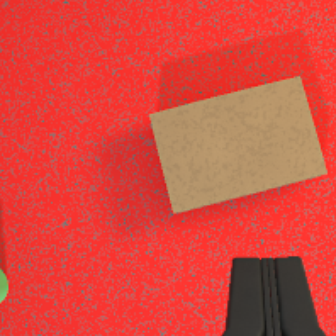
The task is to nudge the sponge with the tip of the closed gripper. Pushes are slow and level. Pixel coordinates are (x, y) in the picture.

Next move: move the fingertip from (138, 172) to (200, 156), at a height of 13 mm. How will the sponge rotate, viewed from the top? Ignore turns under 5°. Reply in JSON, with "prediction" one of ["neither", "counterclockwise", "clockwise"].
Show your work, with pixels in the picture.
In the picture, it goes mostly right.
The center of mass is at (237, 146).
The push's line passes through the center of mass.
Pushing right, through the center of mass, slides it with almost no turn.
Answer: {"prediction": "neither"}
